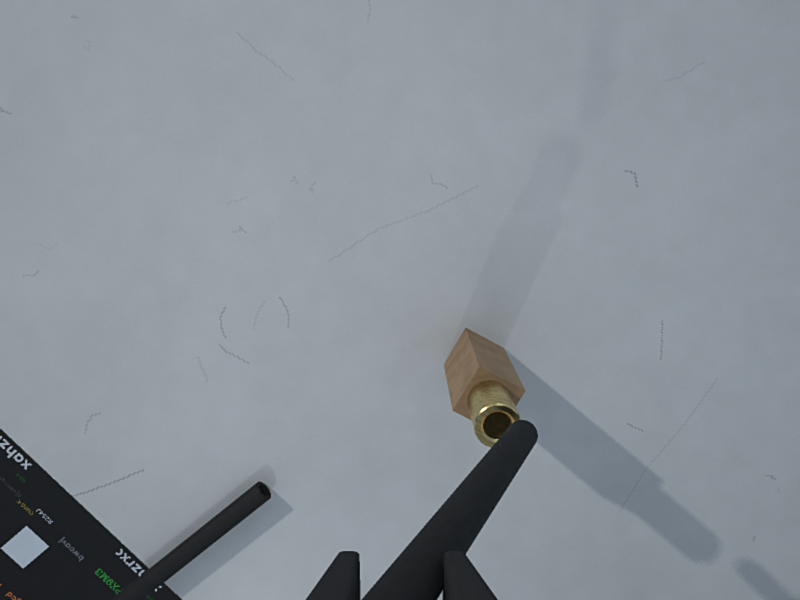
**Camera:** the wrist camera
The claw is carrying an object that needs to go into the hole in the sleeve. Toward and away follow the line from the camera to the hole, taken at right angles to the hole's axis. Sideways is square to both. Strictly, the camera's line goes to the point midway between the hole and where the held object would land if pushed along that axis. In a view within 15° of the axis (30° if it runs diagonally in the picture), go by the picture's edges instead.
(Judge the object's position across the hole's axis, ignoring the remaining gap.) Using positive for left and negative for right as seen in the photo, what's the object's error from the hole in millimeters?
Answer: -6.7 mm
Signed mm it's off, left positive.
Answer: -6.7 mm
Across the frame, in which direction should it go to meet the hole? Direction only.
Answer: left
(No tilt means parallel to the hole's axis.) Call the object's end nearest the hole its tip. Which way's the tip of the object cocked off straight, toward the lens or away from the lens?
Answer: Away
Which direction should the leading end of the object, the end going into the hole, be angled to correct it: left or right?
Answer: left
